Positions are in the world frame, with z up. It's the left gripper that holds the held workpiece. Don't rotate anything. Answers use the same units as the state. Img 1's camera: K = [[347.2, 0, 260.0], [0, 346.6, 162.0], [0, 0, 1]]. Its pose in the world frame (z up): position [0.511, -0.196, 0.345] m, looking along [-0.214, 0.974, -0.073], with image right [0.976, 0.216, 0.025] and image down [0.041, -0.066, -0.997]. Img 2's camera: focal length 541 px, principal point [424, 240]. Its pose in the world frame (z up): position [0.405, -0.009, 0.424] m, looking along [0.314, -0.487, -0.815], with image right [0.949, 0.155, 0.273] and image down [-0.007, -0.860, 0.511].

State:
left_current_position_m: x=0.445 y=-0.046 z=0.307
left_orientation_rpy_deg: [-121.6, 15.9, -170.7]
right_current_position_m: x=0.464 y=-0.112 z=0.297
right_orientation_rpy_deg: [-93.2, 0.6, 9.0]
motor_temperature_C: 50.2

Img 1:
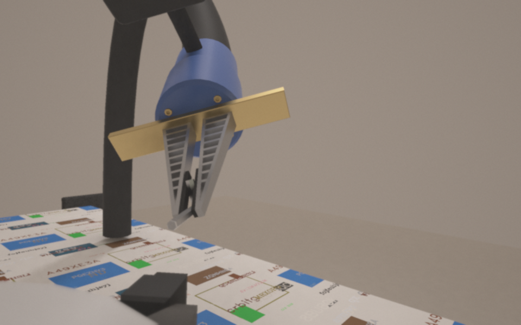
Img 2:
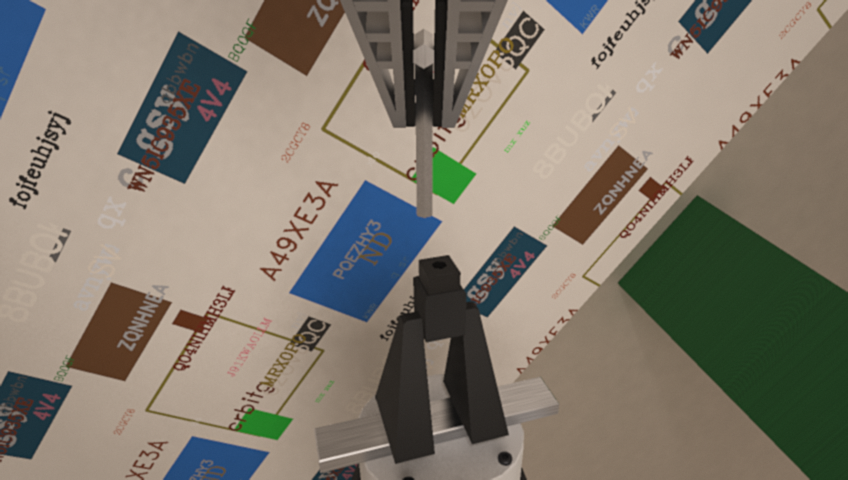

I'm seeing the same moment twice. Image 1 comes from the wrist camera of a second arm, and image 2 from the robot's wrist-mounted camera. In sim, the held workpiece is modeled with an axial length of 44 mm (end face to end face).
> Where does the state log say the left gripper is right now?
x=0.445 y=-0.046 z=0.307
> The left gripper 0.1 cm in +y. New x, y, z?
x=0.445 y=-0.045 z=0.307
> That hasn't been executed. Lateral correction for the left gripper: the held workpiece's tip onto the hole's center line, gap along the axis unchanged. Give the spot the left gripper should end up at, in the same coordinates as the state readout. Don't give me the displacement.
x=0.454 y=-0.045 z=0.292
